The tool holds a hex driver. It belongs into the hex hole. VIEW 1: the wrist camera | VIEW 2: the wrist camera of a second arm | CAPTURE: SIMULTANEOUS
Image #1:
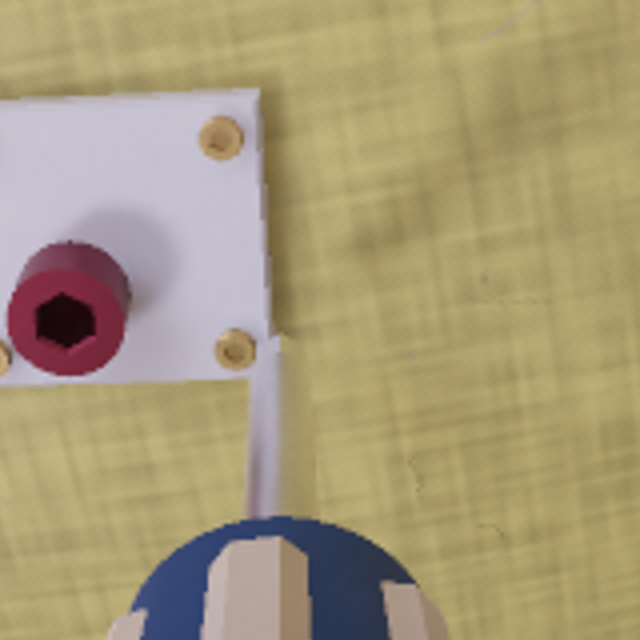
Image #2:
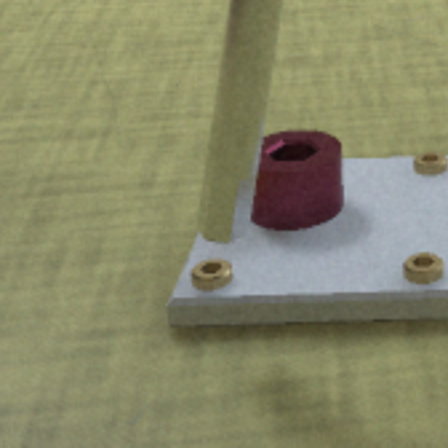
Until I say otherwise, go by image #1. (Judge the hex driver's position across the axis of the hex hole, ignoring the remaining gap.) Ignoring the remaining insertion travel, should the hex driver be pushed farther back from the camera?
No.

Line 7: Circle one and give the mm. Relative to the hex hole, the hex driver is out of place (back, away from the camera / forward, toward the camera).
Back, away from the camera, 1 mm

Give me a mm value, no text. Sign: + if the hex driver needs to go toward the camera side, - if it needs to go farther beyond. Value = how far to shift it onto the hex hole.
1

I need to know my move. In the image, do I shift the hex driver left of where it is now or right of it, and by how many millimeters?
Left of it, 29 mm

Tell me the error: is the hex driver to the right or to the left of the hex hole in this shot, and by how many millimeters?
To the right, 29 millimeters

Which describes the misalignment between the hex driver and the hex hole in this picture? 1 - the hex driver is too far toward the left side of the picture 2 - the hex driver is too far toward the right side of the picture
2

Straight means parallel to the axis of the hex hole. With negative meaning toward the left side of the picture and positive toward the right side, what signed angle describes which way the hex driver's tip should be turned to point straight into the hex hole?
-2.4°

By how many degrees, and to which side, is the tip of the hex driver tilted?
2.4° to the right

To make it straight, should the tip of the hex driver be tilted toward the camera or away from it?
The tip should be tilted 10.4° toward the camera.
